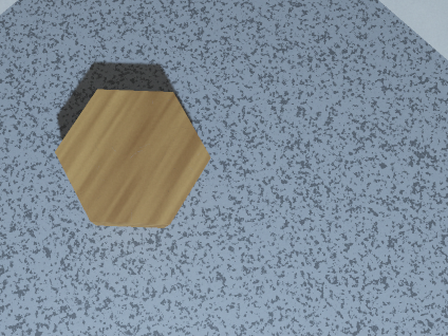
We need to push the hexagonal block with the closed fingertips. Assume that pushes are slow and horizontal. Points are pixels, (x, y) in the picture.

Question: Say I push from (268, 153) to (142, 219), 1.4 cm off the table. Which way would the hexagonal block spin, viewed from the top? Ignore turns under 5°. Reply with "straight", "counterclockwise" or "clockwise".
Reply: clockwise
